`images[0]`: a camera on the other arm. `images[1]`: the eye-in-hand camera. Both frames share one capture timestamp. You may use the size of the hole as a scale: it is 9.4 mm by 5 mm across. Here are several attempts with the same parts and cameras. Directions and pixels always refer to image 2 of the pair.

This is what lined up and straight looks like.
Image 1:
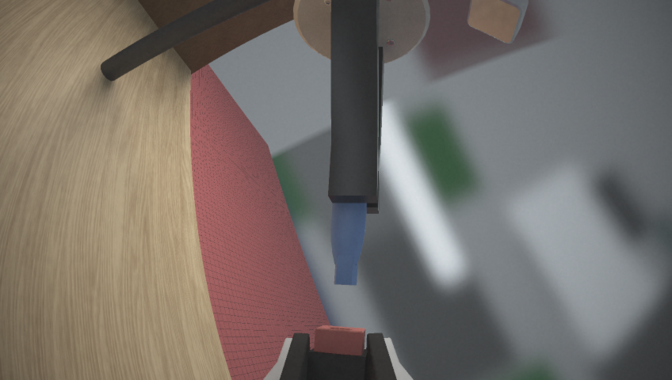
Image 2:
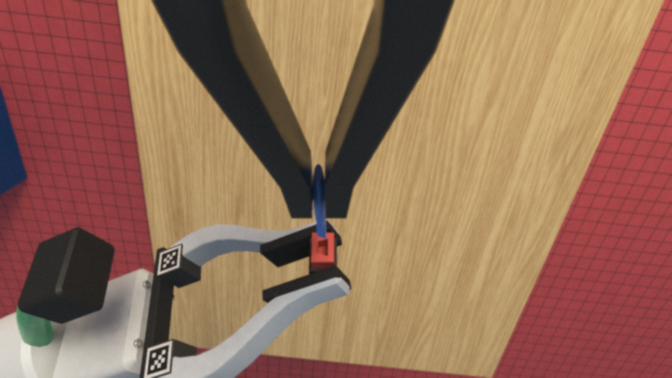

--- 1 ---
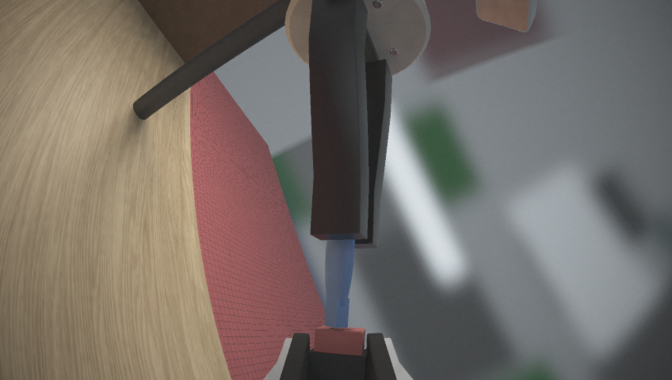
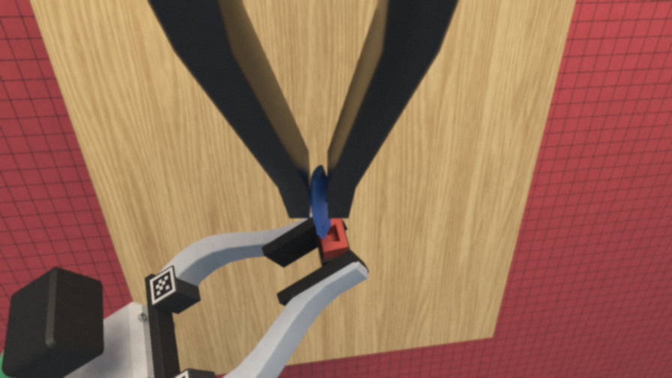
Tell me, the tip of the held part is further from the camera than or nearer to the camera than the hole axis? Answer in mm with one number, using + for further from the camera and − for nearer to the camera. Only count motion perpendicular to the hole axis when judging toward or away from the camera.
1.4

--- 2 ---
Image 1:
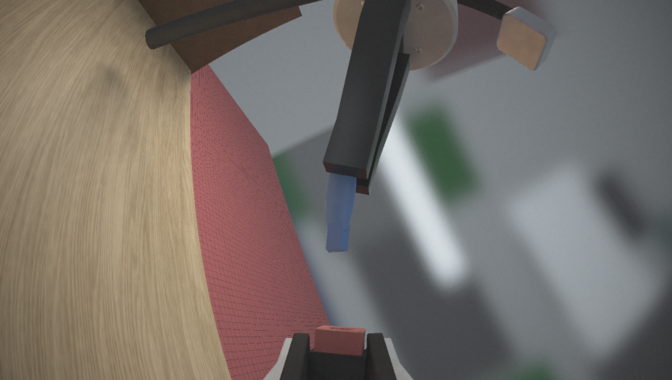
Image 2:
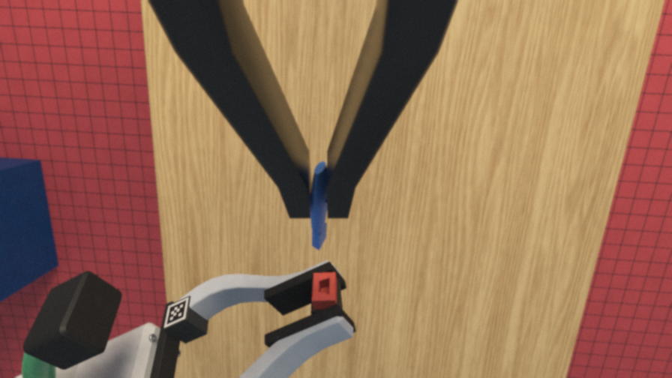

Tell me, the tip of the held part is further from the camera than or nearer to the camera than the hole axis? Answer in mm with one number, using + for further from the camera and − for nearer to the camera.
4.1

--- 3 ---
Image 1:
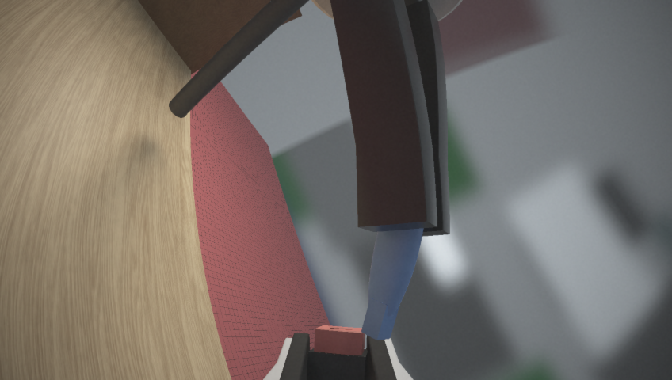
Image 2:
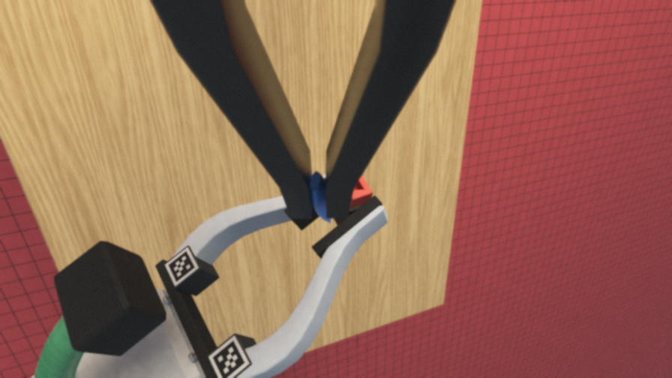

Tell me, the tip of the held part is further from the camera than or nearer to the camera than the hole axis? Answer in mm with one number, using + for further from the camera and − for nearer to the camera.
-21.5
